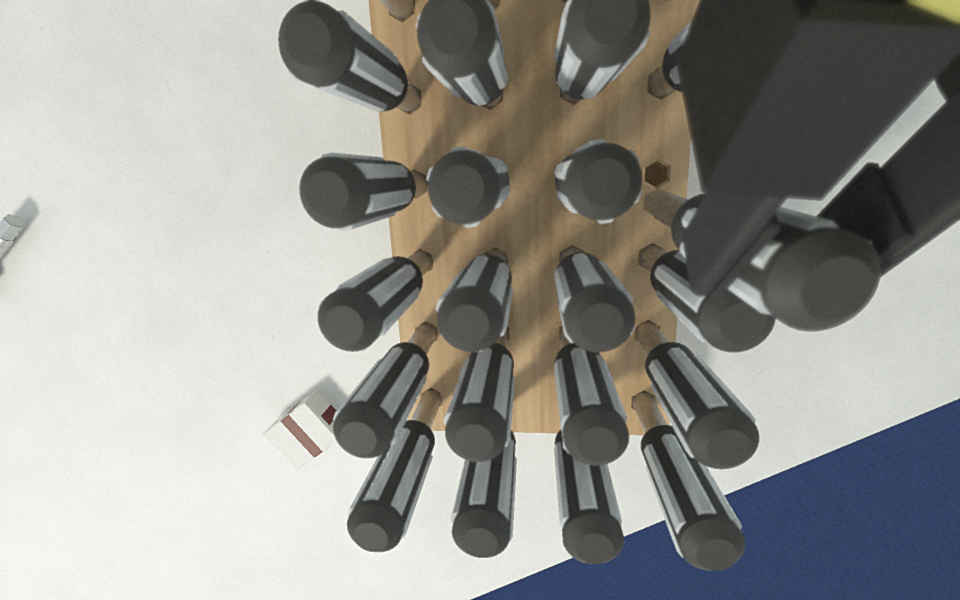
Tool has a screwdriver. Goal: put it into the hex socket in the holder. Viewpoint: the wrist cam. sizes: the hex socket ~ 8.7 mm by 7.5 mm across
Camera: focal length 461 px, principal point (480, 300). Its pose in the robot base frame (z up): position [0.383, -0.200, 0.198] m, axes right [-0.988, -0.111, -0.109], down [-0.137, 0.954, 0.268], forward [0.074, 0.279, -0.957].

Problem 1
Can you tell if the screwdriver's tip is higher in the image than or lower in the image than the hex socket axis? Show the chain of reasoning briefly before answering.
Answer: Tip at (655, 202), hex socket at (656, 174)
Gap along the axis ≈ 19.1 mm
Pushed straight in, it lands at (641, 198)
Its miss has a component of 24.7 px down in the image
Scale that way ≈ 2.97 px/mm
Offset = 24.7 / 2.97 = 8.3 mm
Answer: Lower

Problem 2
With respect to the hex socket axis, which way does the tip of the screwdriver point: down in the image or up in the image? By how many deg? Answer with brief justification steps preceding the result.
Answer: Tip at (655, 202)
50 mm back along its center line: (724, 235)
If it were straight, that would be at (717, 217)
The difference has a component of 17.7 px down in the image
At about 4.88 px/mm, that's 17.7 / 4.88 = 3.6 mm
Its rear end leans asin(3.6 / 50) = 4° that way, so its tip points up in the image
Answer: 4° up

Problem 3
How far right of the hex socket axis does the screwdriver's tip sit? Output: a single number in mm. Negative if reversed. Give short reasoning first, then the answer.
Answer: Tip at (655, 202), hex socket at (656, 174)
Gap along the axis ≈ 19.1 mm
Pushed straight in, it lands at (641, 198)
Its miss has a component of 12.7 px left
Scale that way ≈ 2.97 px/mm
Offset = 12.7 / 2.97 = 4.3 mm
Answer: -4.3

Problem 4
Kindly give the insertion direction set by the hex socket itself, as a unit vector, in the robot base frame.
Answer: [0.00, 0.00, -1.00]

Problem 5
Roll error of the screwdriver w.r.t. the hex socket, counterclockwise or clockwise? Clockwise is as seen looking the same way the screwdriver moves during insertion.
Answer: Clockwise

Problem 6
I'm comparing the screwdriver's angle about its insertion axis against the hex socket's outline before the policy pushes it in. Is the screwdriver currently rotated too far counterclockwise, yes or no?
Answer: No.

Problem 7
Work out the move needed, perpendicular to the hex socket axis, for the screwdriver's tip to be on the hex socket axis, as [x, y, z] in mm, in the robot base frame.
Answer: [-3.3, -8.7, 0.0]

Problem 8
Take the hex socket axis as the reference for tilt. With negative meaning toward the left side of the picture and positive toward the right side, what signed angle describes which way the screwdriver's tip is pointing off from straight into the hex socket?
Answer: -2°

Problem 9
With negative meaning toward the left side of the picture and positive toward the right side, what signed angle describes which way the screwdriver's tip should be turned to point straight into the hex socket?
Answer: +2°

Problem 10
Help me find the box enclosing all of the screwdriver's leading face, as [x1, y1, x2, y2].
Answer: [644, 191, 666, 213]

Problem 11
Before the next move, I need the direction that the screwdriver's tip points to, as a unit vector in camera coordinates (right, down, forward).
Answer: [0.07, -0.34, 0.94]
